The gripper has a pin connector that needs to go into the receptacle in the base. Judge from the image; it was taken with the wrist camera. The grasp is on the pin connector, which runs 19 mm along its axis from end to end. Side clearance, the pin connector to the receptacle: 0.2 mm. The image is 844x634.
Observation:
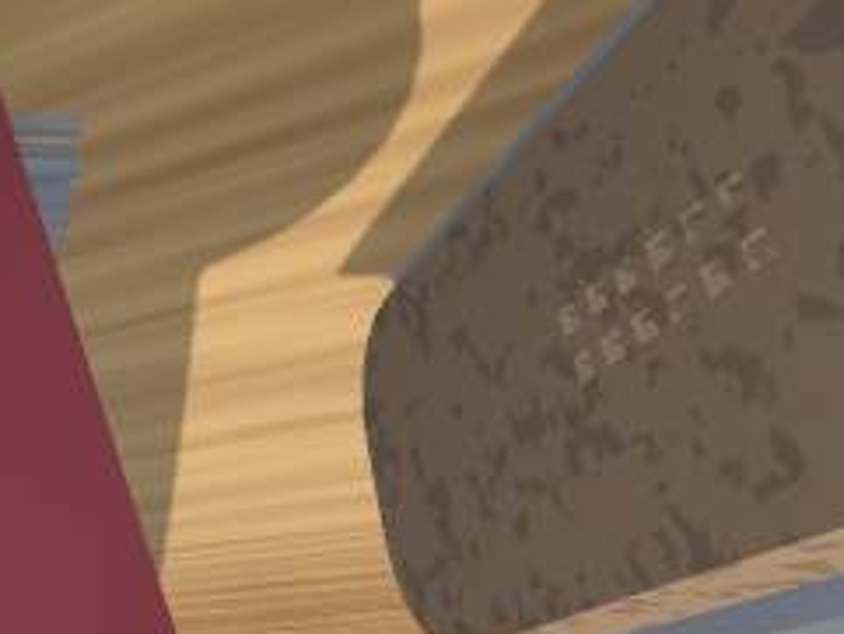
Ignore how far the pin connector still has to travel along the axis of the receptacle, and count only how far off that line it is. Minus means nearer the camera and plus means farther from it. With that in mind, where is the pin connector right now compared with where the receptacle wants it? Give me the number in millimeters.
+17 mm
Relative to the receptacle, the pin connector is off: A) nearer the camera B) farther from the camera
B
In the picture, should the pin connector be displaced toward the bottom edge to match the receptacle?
Yes
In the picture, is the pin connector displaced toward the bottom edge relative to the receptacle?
No
